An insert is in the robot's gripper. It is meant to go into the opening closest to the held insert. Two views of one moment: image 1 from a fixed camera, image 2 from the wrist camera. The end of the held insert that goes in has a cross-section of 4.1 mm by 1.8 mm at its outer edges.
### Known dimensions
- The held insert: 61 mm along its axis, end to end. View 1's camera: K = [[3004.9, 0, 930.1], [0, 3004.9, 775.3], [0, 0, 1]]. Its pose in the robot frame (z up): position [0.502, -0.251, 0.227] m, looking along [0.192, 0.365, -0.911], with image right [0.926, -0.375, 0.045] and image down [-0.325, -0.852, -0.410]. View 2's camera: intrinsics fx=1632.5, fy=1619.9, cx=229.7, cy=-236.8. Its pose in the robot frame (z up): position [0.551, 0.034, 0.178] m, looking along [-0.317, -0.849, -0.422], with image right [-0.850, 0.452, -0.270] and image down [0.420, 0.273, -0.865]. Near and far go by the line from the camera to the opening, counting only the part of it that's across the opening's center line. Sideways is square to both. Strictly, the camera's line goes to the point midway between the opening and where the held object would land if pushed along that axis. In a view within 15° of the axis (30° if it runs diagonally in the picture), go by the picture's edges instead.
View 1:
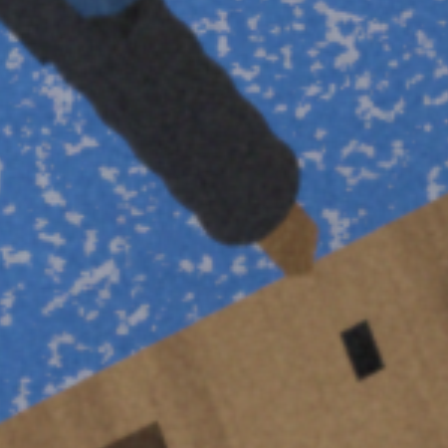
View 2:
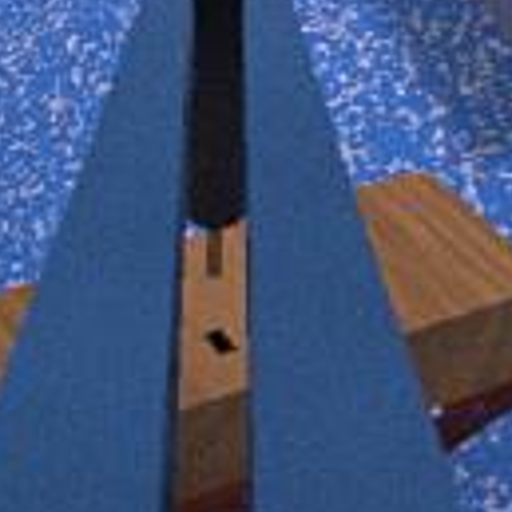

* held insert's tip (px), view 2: x=214, y=268
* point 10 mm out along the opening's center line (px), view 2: x=219, y=274
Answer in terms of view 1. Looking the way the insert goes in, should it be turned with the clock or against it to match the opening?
Against it
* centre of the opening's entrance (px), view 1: x=362, y=350
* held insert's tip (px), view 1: x=305, y=254
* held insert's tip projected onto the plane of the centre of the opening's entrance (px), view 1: x=373, y=326
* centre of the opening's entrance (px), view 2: x=220, y=341
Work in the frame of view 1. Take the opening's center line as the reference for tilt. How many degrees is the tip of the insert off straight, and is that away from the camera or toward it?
2°, toward the camera
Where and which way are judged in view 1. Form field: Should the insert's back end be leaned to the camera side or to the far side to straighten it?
The back end should be leaned 2° to the camera side.
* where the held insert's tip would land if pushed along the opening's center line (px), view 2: x=214, y=351
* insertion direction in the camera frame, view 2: [0.00, 0.95, 0.31]
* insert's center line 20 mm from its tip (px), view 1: x=175, y=107
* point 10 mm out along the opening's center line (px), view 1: x=306, y=293
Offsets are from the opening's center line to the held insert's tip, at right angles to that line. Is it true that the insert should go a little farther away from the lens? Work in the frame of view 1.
No
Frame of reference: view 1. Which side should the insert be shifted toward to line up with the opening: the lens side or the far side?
the lens side
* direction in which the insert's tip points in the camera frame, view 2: [-0.01, 0.94, 0.35]
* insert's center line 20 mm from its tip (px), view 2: x=216, y=130
